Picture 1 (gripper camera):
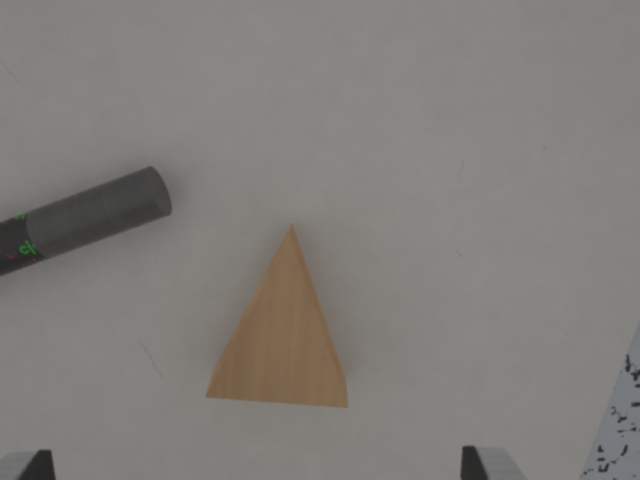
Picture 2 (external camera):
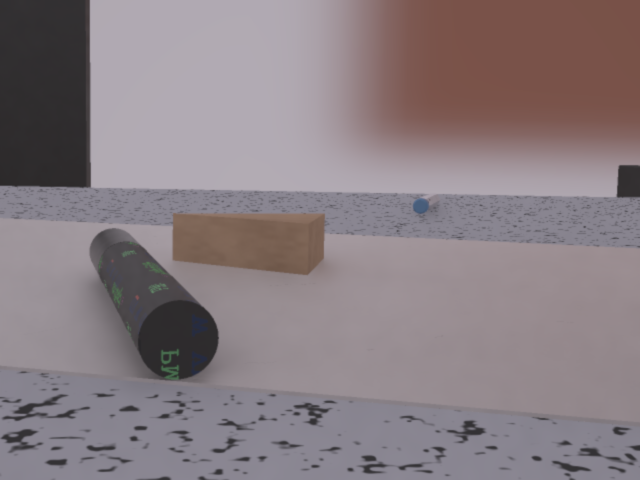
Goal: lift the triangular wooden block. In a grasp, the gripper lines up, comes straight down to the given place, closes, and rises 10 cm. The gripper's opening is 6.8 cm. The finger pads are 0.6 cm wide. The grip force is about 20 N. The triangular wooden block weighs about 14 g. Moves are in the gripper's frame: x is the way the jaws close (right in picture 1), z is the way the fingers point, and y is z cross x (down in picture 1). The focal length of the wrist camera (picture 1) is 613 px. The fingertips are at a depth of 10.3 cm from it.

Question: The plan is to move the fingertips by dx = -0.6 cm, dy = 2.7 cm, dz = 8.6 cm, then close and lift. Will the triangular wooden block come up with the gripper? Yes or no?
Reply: No

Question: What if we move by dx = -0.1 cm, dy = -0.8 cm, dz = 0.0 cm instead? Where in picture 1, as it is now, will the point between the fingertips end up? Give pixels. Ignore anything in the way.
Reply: (249, 422)

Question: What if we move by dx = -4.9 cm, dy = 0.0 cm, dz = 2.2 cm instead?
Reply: (25, 394)

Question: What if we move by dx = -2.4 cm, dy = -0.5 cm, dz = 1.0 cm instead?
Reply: (130, 402)

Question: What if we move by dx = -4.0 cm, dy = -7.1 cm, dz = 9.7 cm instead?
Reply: (137, 34)

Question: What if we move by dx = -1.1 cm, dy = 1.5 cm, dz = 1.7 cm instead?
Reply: (214, 472)
